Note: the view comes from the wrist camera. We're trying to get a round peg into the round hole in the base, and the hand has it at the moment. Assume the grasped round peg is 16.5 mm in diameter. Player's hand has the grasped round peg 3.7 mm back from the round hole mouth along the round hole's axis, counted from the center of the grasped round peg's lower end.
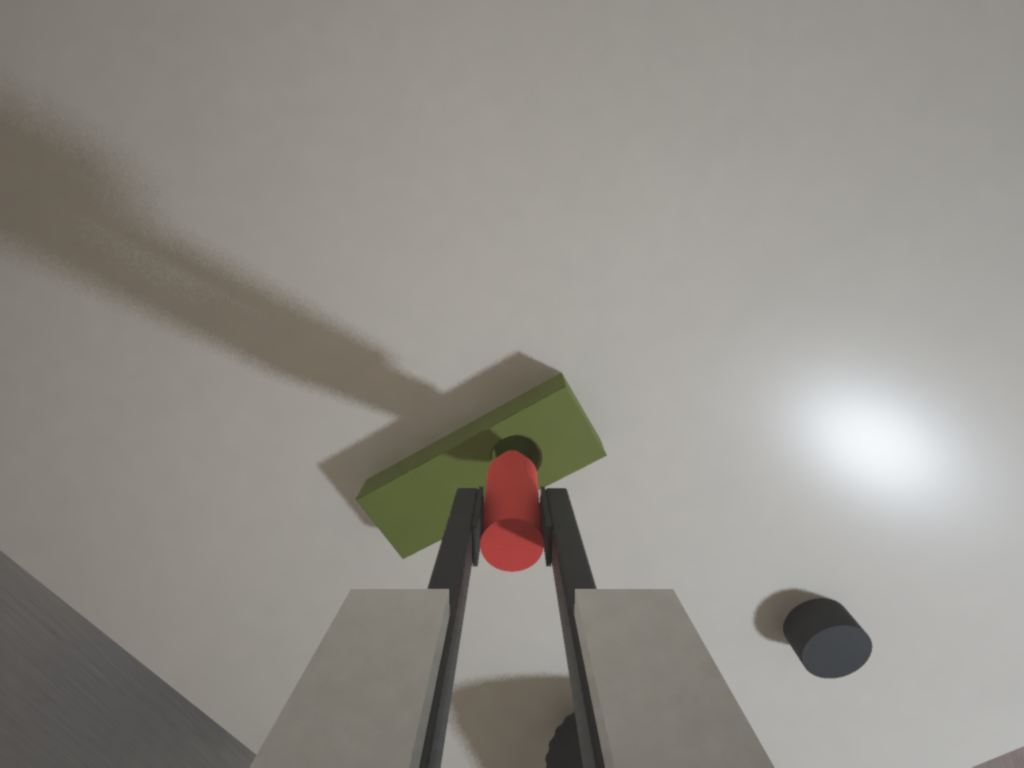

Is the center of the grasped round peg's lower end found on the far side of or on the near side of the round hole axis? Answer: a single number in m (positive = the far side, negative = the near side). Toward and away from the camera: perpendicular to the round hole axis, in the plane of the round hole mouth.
-0.0006
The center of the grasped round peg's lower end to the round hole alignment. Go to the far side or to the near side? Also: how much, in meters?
0.0006 m to the far side
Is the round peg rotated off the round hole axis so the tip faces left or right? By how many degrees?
0°
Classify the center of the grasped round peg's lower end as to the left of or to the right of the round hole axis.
left
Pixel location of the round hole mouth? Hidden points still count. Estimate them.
(516, 457)
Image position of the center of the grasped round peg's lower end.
(512, 461)
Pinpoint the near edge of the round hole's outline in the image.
(515, 436)
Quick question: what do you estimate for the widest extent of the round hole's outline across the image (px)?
48
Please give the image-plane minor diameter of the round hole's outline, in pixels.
43
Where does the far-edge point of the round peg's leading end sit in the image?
(512, 472)
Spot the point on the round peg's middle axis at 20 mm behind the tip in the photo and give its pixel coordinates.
(512, 491)
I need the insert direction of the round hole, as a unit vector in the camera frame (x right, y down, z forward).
[0.00, -0.32, 0.95]
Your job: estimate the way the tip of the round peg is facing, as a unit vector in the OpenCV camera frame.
[0.00, -0.32, 0.95]
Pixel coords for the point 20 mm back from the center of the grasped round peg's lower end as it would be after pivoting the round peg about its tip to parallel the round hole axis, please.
(512, 491)
